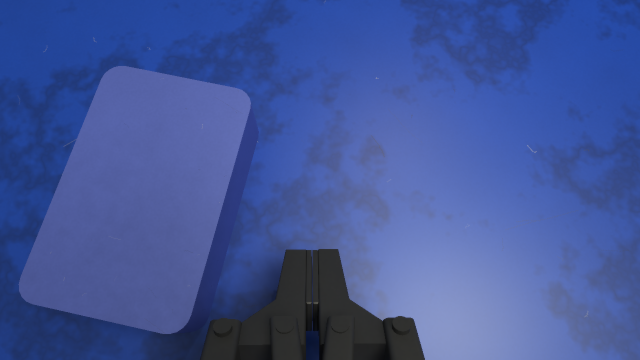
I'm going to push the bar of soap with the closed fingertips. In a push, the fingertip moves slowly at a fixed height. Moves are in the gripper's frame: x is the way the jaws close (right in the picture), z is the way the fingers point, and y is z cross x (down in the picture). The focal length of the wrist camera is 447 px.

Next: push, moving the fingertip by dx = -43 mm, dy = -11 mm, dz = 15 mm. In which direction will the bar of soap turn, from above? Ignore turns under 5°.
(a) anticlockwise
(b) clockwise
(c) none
c
